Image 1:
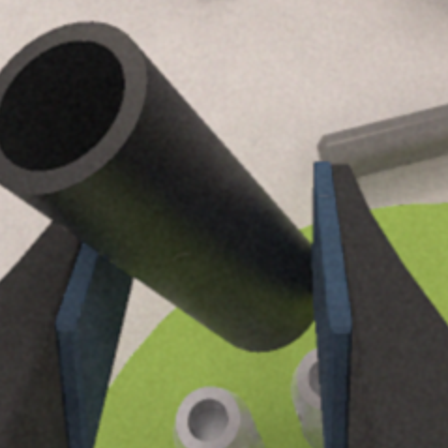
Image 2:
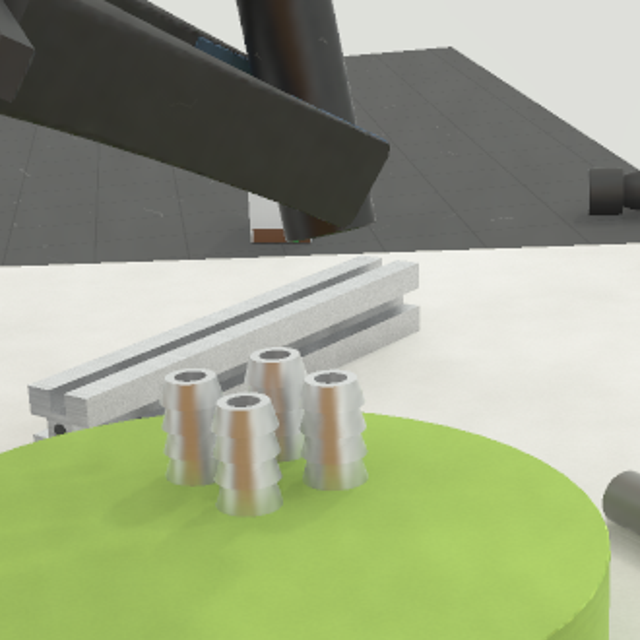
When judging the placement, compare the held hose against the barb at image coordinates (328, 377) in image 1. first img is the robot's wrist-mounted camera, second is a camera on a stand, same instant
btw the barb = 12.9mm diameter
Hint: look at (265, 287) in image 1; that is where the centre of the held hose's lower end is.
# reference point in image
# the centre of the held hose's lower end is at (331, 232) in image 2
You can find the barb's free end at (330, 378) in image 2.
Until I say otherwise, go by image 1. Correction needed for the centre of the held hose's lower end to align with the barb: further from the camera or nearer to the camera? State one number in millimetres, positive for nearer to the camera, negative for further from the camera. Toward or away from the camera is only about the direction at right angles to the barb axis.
5
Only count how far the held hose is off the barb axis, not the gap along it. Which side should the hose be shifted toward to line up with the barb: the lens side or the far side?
the lens side
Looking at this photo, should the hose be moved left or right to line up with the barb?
It should be moved right.
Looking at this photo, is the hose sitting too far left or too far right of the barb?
It's sitting too far left.
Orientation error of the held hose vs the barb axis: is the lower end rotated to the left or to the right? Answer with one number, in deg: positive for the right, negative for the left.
14
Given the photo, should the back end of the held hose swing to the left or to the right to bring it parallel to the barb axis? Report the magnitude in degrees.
right, 14°
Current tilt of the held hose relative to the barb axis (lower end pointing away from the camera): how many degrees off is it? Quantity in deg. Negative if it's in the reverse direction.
3
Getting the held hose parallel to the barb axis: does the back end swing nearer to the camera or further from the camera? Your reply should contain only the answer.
further
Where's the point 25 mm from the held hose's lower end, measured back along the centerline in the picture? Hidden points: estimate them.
(190, 221)
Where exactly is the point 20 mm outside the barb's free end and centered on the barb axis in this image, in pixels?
(318, 328)
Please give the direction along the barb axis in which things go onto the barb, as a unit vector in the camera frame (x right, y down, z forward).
[0.15, 0.63, 0.76]
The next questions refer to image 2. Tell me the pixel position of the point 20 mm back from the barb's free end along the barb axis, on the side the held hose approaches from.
(326, 277)
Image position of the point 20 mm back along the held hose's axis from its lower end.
(309, 128)
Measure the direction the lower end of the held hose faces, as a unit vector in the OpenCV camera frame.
[0.22, 0.96, 0.16]
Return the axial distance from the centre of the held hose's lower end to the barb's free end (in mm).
27 mm
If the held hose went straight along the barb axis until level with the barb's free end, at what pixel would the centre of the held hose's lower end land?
(336, 365)
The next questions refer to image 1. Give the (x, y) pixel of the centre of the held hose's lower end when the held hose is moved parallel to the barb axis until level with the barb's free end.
(285, 357)
